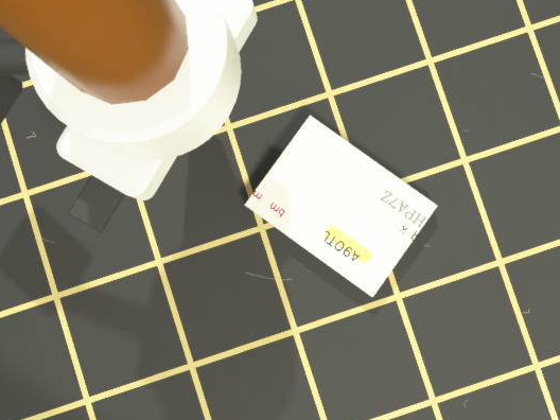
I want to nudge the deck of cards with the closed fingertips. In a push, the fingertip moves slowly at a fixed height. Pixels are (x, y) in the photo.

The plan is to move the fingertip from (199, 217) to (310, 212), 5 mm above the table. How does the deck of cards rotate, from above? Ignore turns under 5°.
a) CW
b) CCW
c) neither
a
